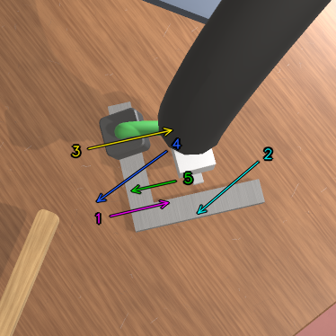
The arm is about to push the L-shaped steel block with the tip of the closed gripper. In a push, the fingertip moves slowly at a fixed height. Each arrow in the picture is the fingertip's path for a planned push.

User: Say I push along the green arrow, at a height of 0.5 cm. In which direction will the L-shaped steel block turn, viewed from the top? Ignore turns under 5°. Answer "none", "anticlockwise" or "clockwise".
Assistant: none
